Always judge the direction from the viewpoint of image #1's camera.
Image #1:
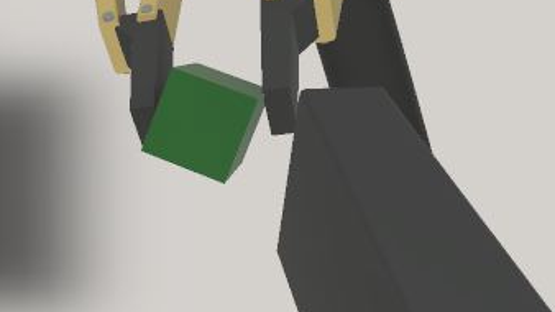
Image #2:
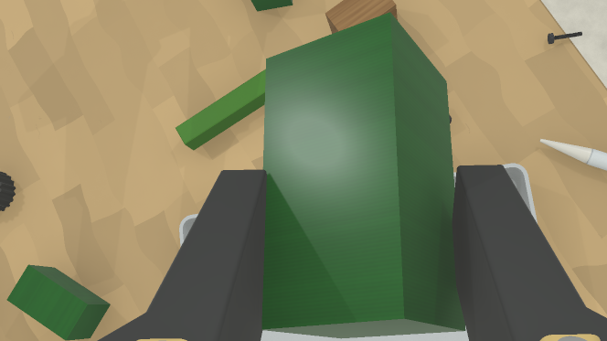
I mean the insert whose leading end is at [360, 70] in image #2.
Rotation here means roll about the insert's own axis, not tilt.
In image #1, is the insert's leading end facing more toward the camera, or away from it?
Toward
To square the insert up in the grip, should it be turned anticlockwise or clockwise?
Anticlockwise
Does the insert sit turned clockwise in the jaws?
Yes
